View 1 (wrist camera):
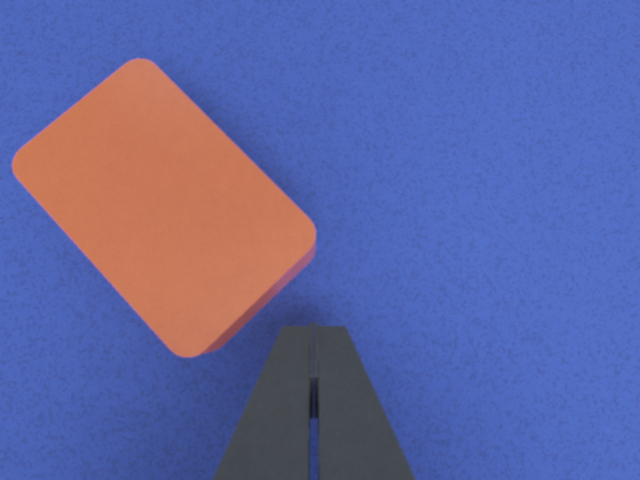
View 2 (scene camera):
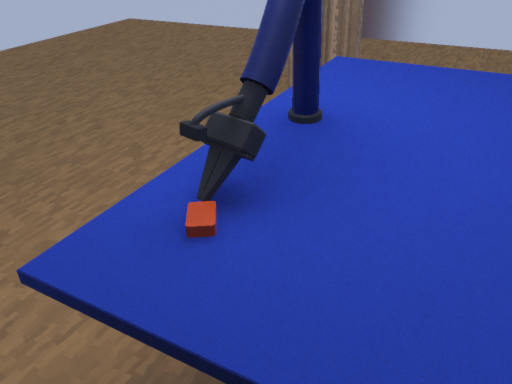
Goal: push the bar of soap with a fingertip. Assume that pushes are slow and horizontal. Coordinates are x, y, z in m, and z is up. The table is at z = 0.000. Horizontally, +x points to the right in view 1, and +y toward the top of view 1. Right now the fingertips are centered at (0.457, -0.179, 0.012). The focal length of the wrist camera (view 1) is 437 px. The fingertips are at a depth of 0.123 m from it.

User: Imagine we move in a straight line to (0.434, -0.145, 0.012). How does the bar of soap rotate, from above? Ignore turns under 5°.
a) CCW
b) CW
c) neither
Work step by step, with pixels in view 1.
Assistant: The push goes from (313, 343) to (234, 223).
In view 1, it goes mostly up.
The center of mass is at (175, 208).
The push's line passes right of the center of mass.
Pushing up, right of the center of mass, turns it counterclockwise.
Answer: a

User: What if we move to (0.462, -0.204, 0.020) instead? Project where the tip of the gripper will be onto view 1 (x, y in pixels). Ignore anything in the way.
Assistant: (334, 444)
